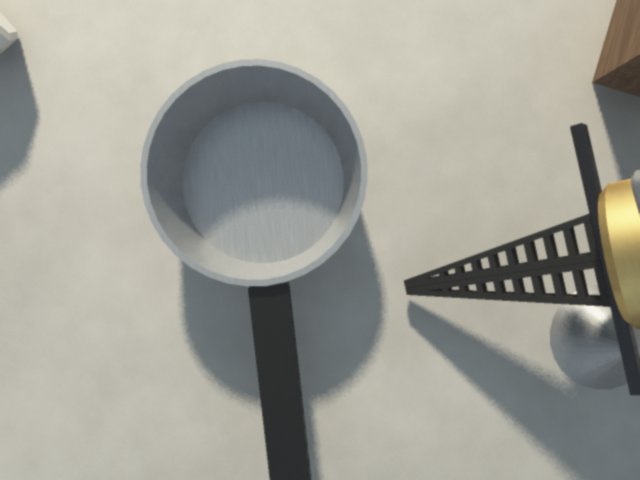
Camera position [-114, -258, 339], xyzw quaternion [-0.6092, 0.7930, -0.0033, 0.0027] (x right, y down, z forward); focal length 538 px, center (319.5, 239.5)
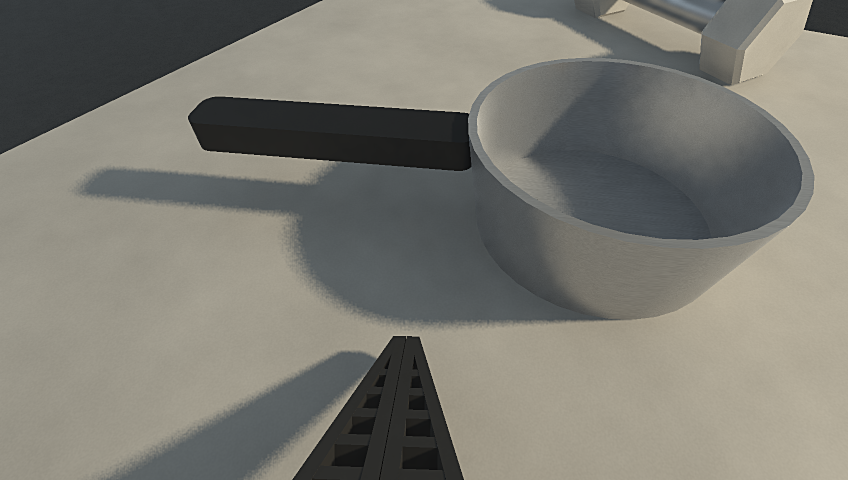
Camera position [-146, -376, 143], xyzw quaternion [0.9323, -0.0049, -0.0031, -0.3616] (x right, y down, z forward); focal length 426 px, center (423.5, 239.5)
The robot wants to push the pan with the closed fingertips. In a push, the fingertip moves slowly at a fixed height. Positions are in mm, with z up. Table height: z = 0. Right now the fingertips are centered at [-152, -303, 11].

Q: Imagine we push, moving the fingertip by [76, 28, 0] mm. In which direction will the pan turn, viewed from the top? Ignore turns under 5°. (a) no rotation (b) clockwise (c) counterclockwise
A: c
